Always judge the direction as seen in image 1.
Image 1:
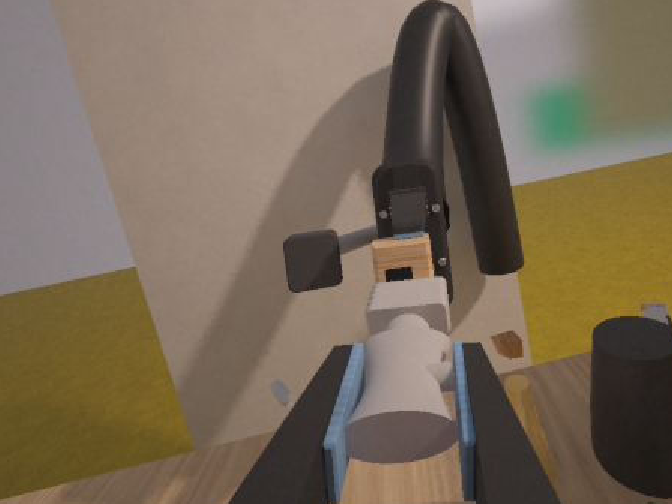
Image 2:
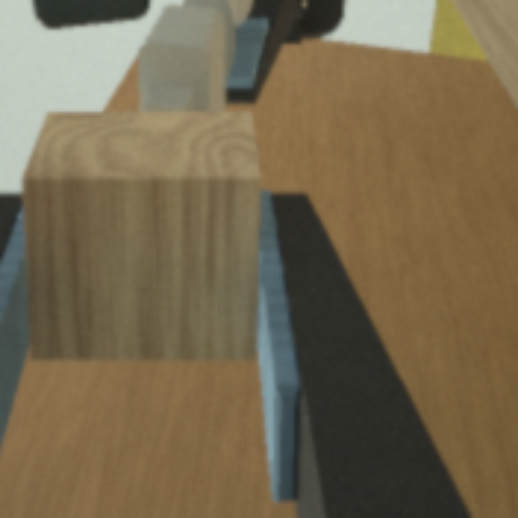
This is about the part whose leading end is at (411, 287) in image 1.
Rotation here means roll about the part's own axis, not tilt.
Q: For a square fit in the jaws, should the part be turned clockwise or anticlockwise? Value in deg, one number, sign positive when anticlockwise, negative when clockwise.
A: -5

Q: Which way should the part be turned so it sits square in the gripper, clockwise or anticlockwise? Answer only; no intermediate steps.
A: clockwise

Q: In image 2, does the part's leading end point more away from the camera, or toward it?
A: toward
